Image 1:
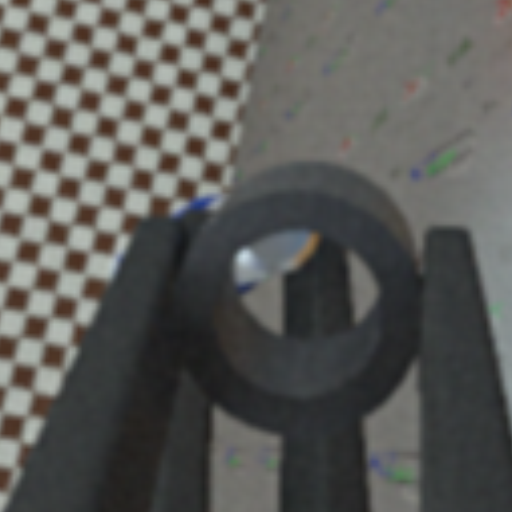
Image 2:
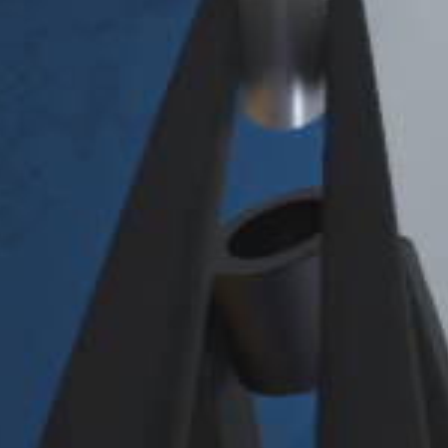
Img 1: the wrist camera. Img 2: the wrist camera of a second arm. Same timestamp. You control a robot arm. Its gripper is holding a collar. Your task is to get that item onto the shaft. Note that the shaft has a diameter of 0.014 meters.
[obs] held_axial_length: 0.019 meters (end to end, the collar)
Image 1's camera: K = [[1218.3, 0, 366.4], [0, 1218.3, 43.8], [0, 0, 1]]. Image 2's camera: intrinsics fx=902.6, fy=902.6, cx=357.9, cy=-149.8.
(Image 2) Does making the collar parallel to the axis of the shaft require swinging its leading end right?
yes

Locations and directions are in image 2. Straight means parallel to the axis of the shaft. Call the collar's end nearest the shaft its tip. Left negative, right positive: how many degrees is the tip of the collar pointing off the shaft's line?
-17°

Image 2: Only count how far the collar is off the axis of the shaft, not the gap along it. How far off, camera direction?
8 mm too close to the camera.

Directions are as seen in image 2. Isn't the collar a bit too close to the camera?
Yes

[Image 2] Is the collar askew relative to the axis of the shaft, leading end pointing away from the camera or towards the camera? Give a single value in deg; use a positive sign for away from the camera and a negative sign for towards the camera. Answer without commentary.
22
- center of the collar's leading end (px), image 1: (308, 268)
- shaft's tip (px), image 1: (274, 222)
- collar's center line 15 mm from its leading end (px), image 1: (300, 303)
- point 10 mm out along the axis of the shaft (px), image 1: (292, 213)
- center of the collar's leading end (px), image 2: (280, 227)
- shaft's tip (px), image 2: (283, 107)
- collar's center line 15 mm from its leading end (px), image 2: (307, 312)
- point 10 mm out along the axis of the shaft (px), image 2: (283, 155)
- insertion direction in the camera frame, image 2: [0.03, -0.92, -0.39]
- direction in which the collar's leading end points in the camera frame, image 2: [-0.29, -0.96, -0.04]
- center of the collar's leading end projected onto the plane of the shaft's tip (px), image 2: (279, 139)
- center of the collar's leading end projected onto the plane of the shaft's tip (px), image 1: (273, 279)

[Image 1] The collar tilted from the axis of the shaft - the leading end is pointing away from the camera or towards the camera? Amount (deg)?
away, 25 degrees
